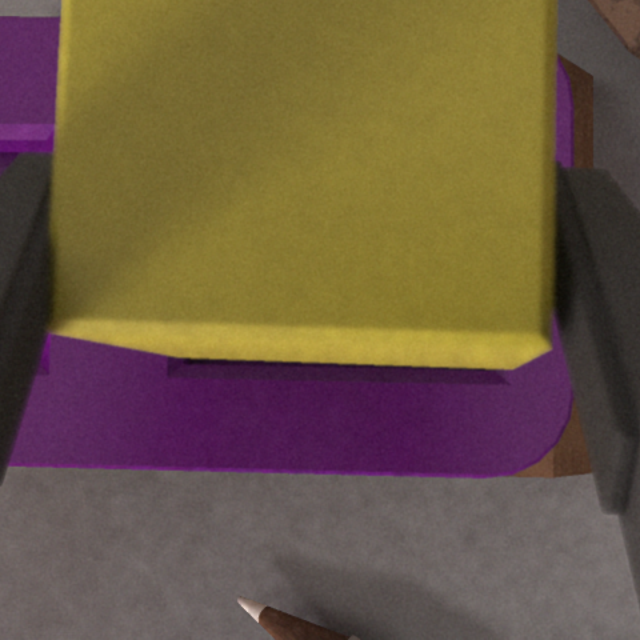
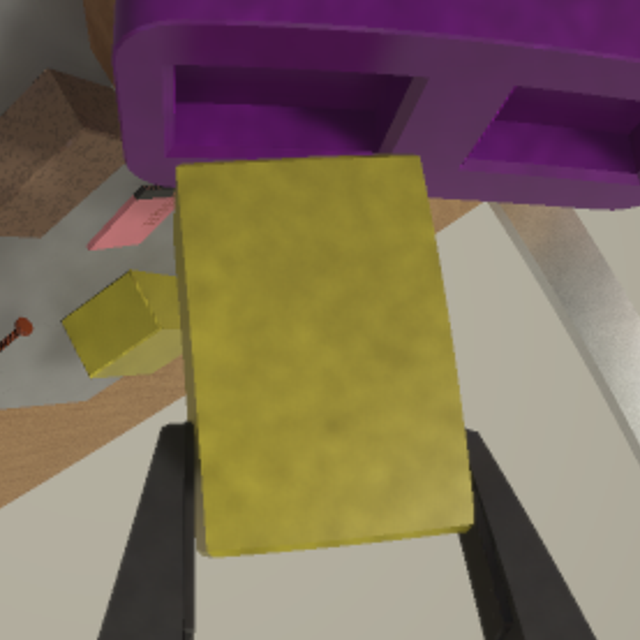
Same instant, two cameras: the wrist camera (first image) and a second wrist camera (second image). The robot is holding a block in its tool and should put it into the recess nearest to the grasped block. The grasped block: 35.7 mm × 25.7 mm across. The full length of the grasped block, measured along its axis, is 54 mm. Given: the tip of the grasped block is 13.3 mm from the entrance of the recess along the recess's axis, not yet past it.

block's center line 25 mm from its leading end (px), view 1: (328, 212)
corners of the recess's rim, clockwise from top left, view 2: (173, 71), (416, 82), (378, 161), (173, 153)
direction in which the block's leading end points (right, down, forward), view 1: [0.16, 0.11, 0.98]

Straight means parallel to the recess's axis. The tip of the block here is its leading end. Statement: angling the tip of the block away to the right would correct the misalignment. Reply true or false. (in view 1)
false

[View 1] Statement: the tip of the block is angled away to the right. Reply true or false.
true
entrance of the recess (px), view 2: (286, 119)

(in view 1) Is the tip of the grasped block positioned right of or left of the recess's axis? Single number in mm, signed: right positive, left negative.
0.3

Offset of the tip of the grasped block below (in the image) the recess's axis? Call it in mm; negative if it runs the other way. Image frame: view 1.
0.4

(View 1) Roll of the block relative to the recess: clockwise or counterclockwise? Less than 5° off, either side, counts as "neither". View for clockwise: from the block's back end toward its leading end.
neither
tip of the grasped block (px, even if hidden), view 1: (346, 244)
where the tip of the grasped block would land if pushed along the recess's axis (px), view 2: (284, 117)
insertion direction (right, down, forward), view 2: [0.05, -0.97, 0.25]
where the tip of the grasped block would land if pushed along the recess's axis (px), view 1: (342, 256)
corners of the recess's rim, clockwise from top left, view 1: (186, 139), (497, 142), (497, 370), (181, 363)
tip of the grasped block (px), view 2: (287, 191)
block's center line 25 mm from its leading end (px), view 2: (307, 348)

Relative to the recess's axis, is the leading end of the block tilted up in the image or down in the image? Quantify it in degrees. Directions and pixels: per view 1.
down, 1°

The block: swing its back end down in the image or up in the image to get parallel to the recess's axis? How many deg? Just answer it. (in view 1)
down, 1°
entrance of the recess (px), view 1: (339, 253)
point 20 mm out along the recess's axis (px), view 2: (290, 233)

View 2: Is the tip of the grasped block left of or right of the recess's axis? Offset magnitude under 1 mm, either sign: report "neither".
neither

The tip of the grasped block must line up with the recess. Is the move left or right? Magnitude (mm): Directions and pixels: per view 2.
right, 0.3 mm
